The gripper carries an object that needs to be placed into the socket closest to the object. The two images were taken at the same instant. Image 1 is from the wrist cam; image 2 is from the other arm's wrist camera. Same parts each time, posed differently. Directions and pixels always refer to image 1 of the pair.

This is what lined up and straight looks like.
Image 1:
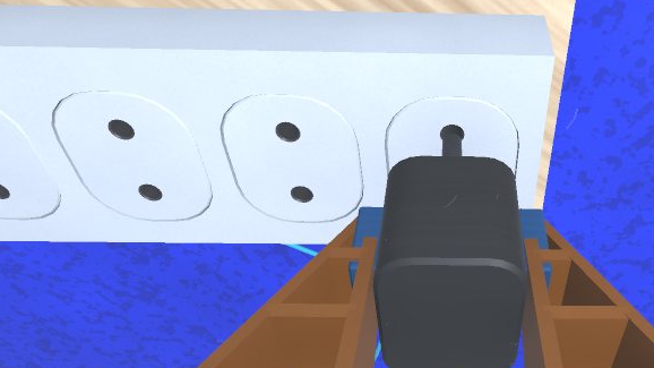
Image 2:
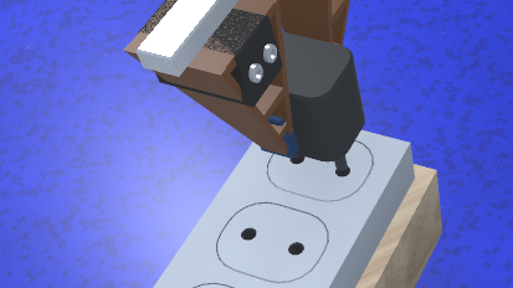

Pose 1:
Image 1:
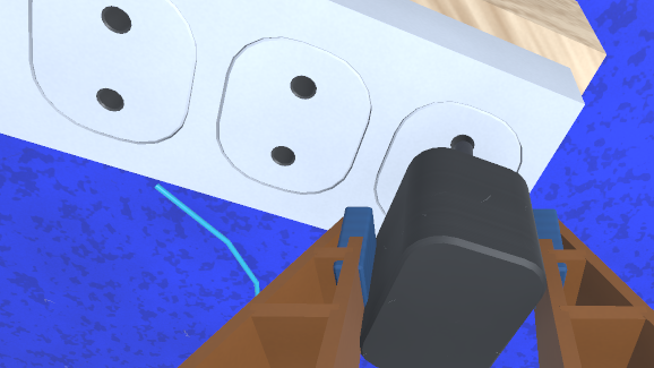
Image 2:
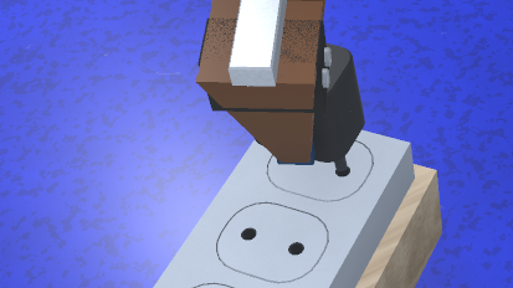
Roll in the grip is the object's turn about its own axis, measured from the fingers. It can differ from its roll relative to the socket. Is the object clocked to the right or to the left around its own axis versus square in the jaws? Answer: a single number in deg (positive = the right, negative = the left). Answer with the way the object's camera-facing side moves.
+22
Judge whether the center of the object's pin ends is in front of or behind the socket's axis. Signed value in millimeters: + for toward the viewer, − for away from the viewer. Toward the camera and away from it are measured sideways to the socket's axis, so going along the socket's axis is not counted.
+0.2
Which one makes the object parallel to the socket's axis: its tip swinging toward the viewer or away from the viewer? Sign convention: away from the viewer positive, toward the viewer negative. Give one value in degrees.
0
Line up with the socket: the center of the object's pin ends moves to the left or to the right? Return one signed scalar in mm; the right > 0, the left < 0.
-0.1
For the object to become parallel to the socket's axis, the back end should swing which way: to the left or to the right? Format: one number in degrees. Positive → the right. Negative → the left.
0
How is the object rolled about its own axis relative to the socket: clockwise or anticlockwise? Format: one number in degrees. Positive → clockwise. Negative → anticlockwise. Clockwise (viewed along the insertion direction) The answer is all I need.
0
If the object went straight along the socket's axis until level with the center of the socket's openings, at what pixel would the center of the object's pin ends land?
[447, 175]
